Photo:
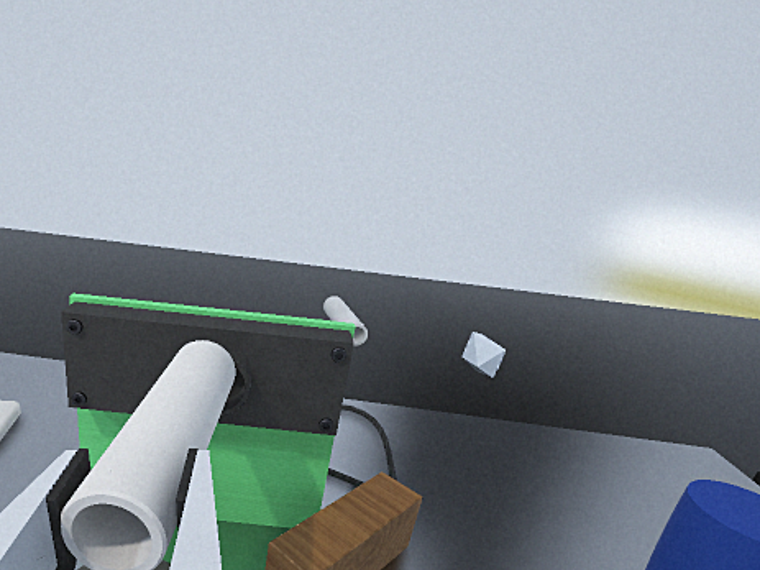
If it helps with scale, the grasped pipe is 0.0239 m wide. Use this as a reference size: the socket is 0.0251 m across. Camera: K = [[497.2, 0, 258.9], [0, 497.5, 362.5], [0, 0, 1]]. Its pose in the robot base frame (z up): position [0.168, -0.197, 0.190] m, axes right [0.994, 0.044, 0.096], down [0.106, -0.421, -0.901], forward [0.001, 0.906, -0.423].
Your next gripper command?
Swing the grasped pipe's back end 4.8° to the right, pivoting on its tip. Move the grasped pipe 6 mm to the right and 13 mm away from the viewer. Then guide it straight in.
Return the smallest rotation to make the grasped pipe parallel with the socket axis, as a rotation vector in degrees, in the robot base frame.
[2, 0, 4]
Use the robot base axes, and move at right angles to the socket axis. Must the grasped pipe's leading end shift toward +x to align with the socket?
Yes
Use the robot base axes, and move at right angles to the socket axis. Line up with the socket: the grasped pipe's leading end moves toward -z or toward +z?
-z
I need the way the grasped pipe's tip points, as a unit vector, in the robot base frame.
[0.08, 1.00, -0.03]
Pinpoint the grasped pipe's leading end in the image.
(204,369)
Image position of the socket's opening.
(215,385)
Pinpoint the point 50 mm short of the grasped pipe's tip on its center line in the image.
(166,438)
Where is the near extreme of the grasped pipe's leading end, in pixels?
(212,342)
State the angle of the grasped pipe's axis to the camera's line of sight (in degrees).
26.8°
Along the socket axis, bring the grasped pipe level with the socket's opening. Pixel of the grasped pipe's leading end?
(209,355)
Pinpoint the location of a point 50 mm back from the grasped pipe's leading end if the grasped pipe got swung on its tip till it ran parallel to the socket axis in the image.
(179,444)
